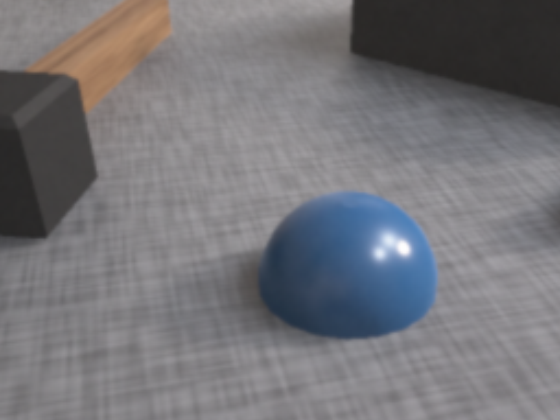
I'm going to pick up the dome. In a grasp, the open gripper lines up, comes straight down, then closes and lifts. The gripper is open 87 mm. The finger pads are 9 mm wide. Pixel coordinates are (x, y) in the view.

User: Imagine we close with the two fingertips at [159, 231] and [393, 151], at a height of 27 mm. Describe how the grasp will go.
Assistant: The fingers miss it, and close on air.
